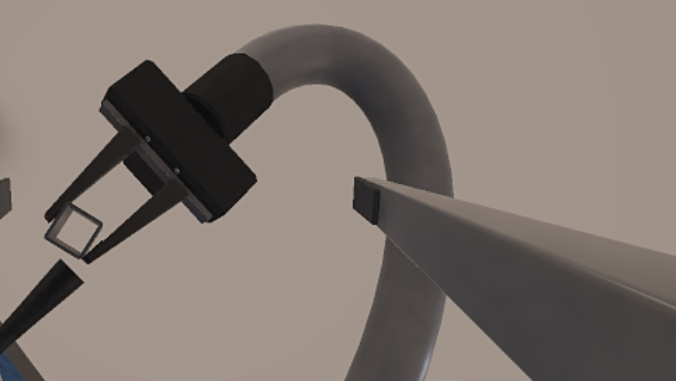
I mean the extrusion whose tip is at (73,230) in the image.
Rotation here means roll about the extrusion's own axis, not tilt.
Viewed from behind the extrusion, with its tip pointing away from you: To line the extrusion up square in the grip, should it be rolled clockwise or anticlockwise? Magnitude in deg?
Anticlockwise, 16°
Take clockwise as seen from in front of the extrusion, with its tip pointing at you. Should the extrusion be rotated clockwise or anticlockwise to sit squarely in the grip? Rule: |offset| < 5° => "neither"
Clockwise
